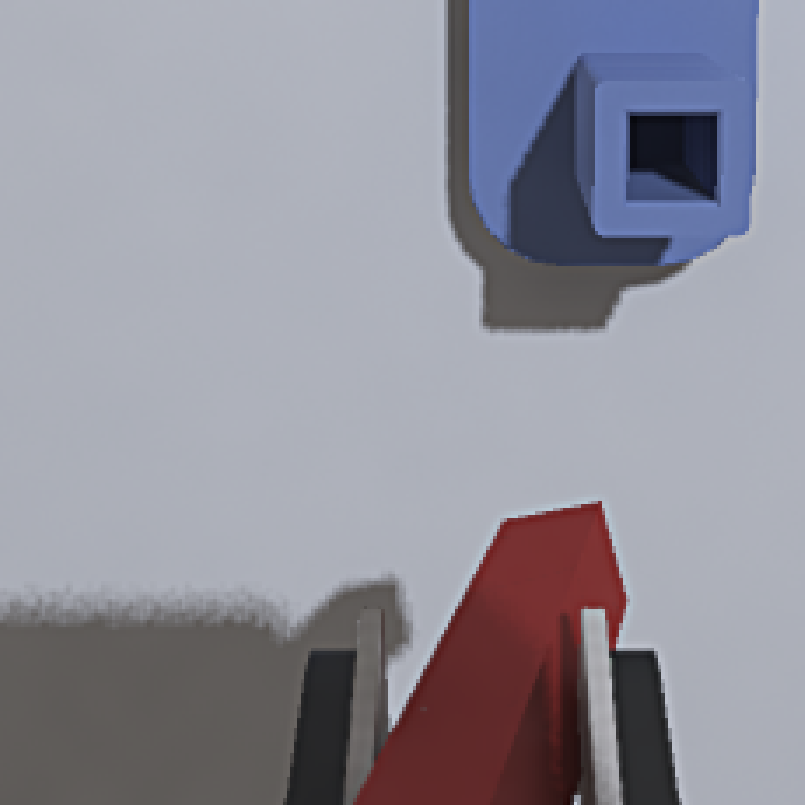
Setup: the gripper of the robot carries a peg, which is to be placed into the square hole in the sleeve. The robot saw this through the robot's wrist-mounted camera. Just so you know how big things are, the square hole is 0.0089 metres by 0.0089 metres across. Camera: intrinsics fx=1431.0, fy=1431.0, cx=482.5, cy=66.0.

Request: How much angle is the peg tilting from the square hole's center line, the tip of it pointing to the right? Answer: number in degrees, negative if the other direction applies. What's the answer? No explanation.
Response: 11
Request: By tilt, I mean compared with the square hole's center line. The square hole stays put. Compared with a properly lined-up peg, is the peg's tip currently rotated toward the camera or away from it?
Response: The tip is rotated 6° away from the camera.
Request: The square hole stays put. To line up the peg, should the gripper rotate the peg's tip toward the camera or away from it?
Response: Rotate the tip 6° toward the camera.
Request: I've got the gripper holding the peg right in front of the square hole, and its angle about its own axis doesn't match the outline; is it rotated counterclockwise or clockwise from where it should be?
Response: It's rotated 16° counterclockwise from where it should be.
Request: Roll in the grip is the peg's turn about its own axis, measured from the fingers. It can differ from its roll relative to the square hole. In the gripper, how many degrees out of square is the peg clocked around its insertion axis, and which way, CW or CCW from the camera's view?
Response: 16° CCW
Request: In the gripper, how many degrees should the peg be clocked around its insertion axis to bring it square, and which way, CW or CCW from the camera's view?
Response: 16° CW
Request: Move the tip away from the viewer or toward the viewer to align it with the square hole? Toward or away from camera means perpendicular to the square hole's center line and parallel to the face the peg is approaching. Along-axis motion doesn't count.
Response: Toward
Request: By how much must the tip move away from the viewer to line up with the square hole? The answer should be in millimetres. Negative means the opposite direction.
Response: -22
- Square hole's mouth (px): x=672, y=158
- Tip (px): x=565, y=559
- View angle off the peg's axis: 25°
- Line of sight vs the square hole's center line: 12°
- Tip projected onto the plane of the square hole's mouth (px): x=548, y=424
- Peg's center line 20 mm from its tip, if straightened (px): x=582, y=696
